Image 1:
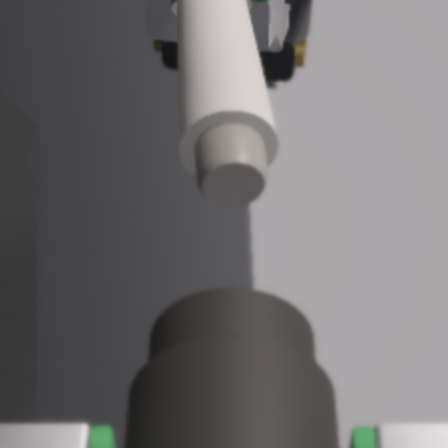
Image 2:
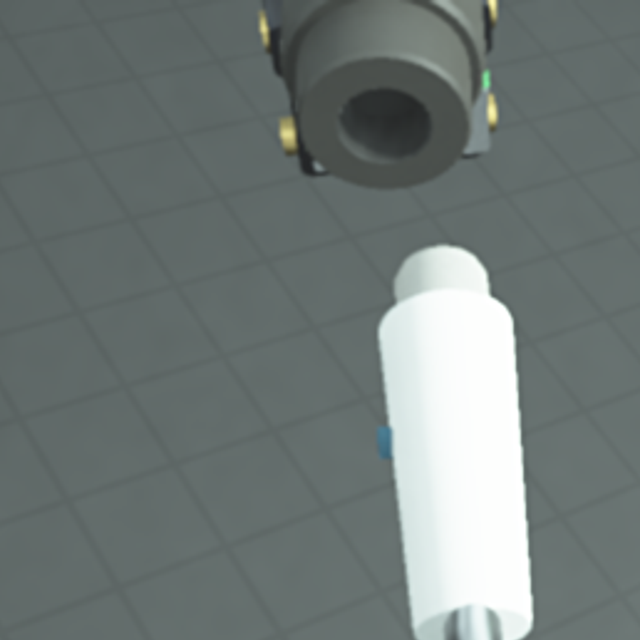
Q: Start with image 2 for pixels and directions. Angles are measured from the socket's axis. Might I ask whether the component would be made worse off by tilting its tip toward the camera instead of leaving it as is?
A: Yes
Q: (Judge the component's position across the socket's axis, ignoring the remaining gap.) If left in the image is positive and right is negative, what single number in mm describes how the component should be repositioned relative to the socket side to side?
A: +4 mm
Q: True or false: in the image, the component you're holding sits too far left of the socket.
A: False
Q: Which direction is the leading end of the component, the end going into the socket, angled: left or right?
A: left
